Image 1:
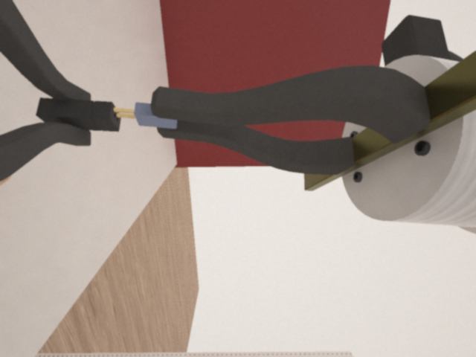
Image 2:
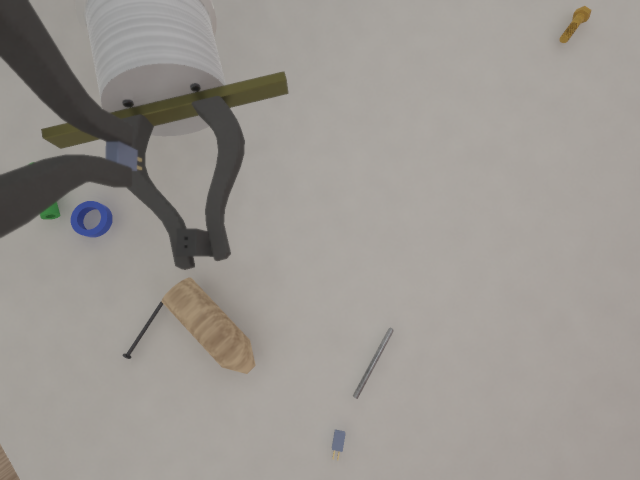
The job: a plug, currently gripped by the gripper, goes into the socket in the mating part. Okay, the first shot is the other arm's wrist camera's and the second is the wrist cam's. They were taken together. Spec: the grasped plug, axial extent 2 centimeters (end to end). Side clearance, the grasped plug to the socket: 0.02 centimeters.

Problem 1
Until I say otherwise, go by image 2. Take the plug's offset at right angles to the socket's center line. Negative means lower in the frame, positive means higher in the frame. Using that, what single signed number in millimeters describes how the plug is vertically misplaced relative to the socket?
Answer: +24.7 mm
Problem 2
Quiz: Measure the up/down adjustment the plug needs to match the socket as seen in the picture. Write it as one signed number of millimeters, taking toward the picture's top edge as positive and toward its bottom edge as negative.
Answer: -24.7 mm
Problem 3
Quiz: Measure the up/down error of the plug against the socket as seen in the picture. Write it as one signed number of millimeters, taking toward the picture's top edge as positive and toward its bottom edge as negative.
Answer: +24.7 mm
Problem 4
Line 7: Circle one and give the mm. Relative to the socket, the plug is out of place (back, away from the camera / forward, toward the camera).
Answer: Back, away from the camera, 23.9 mm
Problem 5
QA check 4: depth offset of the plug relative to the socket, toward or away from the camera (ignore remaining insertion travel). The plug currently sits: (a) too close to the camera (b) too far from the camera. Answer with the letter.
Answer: b
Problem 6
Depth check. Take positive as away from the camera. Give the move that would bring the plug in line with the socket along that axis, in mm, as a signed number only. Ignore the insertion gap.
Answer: -23.9
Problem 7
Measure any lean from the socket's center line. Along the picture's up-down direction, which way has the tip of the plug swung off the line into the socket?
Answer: Upward
